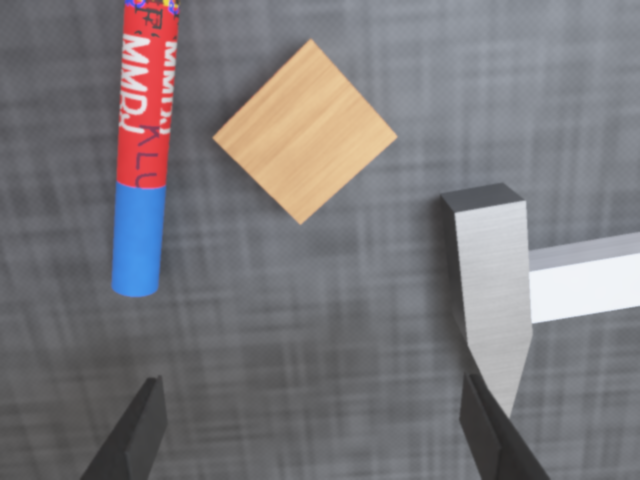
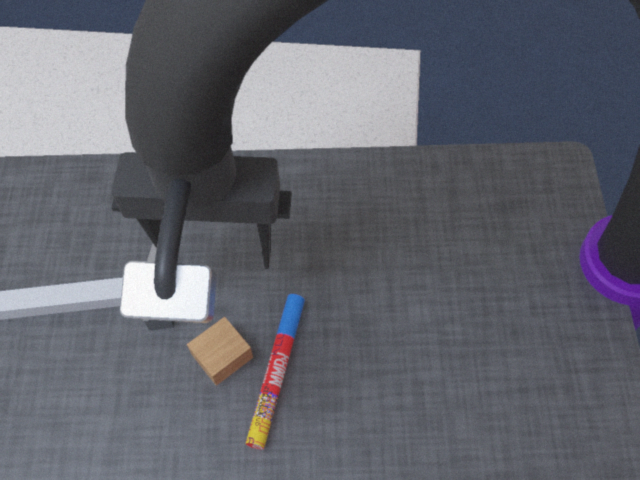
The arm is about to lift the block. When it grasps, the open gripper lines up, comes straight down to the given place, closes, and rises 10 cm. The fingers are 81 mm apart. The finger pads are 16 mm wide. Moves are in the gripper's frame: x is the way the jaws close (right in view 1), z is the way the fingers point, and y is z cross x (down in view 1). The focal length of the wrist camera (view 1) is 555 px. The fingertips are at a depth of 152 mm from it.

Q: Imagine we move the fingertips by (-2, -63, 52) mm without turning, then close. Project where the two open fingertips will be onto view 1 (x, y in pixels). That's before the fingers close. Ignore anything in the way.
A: (179, 135) and (432, 134)

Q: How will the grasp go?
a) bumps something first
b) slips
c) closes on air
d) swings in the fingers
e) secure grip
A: e
